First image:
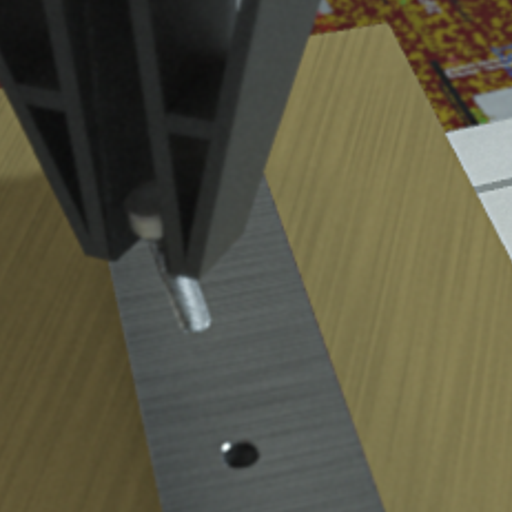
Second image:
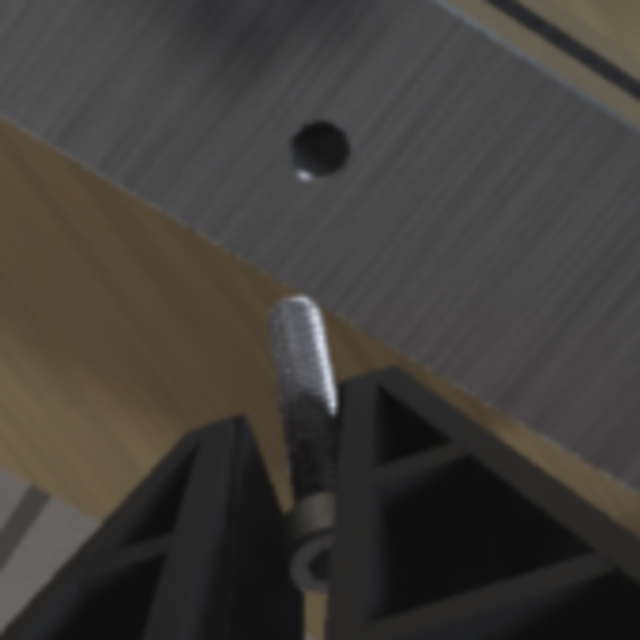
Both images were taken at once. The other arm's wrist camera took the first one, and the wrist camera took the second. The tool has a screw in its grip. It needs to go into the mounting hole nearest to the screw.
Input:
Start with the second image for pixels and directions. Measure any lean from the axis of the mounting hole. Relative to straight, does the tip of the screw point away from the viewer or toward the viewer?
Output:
toward

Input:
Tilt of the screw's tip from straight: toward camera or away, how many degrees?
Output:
Toward, 11.6°

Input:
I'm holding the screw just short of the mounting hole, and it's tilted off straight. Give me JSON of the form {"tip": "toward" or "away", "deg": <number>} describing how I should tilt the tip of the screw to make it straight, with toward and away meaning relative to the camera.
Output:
{"tip": "away", "deg": 11.6}

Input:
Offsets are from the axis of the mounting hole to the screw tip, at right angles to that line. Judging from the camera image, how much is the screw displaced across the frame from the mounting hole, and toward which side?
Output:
3.5 mm toward the left

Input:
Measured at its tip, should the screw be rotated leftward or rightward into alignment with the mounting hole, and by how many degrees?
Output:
Rightward, 2.3°

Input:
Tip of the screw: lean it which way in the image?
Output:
Right

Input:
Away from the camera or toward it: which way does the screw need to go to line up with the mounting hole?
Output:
toward

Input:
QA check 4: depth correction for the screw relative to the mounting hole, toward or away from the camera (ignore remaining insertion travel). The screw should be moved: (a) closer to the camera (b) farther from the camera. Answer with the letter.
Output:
a

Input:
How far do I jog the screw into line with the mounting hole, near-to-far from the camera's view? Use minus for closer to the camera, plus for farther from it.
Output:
-1.0 mm
